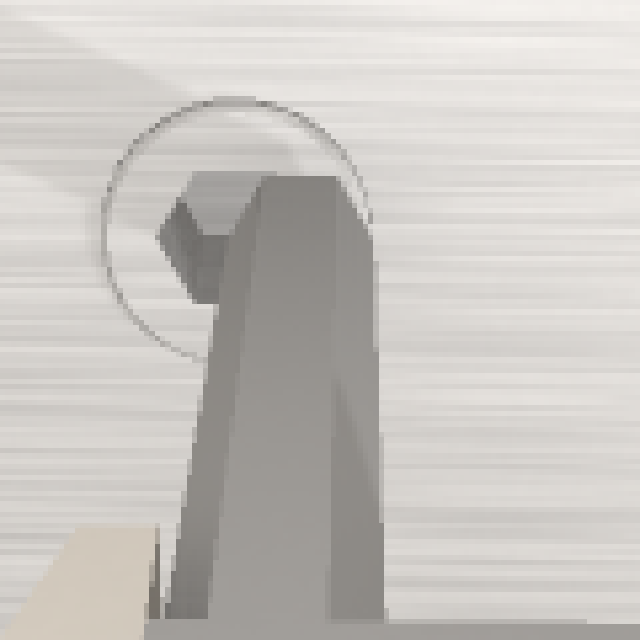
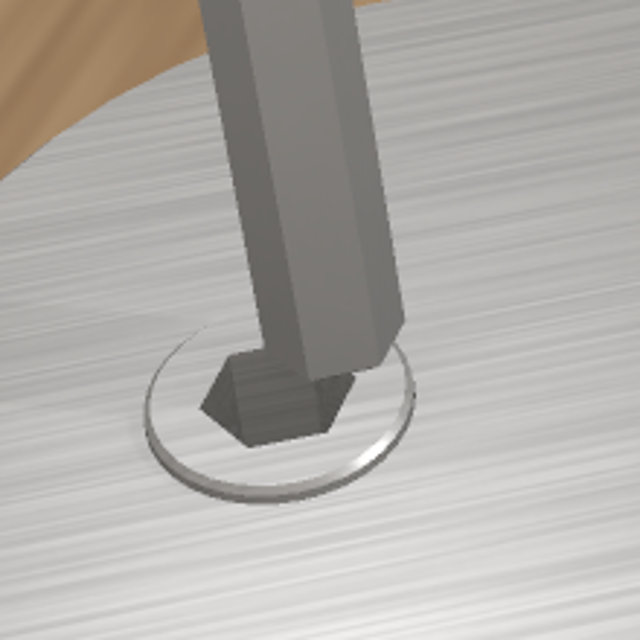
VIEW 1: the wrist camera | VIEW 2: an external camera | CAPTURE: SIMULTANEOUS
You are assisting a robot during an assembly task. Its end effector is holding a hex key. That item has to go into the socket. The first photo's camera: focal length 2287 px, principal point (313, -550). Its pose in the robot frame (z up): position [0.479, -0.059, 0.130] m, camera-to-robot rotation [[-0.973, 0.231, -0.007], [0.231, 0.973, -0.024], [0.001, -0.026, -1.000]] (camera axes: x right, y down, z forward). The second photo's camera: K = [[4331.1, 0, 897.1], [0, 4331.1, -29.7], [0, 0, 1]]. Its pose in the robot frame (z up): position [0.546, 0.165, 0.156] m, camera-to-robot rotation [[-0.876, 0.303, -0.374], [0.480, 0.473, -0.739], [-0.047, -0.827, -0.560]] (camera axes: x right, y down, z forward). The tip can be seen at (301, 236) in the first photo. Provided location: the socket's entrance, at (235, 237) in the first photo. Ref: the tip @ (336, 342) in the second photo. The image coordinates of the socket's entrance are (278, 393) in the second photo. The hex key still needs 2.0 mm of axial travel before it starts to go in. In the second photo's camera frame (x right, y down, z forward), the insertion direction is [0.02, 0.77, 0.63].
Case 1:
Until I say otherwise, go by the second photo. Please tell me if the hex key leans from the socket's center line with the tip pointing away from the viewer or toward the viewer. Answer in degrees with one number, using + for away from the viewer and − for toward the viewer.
-5.2
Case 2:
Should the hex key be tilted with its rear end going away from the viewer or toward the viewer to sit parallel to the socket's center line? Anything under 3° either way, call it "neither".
Toward
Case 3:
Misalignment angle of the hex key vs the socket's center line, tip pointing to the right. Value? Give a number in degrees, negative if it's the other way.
1.3
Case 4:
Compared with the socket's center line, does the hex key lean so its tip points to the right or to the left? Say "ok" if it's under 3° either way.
ok
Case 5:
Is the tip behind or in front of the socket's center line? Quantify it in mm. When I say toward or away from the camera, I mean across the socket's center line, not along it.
Behind, 1 mm
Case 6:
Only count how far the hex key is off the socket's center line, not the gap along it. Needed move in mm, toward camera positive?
1 mm
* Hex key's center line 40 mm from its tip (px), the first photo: (277, 575)
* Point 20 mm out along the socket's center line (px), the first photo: (220, 411)
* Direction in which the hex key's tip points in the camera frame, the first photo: [0.02, 0.02, 1.00]
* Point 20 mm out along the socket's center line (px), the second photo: (235, 126)
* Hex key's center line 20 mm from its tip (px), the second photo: (285, 54)
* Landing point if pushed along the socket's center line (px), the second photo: (340, 368)
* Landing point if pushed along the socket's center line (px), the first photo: (301, 221)
